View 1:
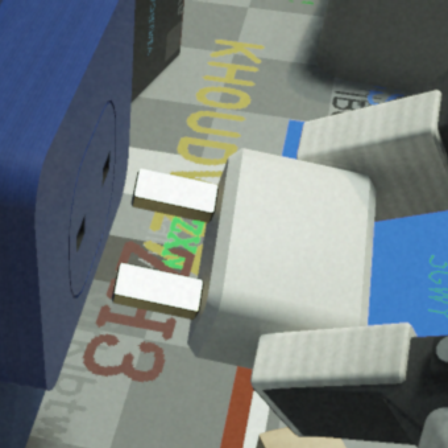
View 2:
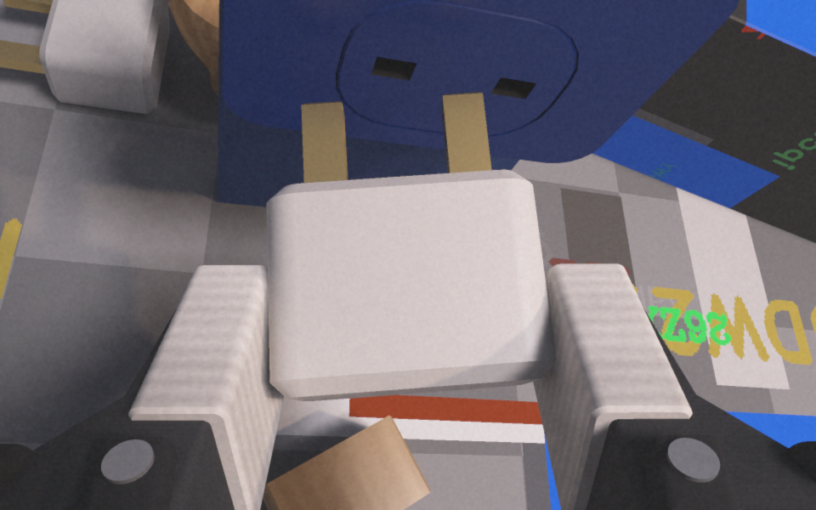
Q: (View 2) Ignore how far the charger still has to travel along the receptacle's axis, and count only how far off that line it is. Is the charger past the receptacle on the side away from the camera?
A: No
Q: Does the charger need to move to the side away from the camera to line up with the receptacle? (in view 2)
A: Yes
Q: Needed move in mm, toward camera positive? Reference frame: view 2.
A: -6.4 mm
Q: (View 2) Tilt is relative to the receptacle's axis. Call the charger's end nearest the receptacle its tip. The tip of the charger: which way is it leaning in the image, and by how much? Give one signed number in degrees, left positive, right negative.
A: 2°
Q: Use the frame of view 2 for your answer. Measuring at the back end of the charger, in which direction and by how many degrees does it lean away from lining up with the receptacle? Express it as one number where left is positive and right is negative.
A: -2°
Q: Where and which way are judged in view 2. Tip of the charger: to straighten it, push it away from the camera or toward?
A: Away
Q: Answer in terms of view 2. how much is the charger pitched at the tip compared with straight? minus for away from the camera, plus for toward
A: +9°
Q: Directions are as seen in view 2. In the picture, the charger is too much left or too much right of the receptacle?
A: Too much left
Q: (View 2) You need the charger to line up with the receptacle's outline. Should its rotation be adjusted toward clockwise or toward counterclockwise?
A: It should be adjusted toward clockwise.
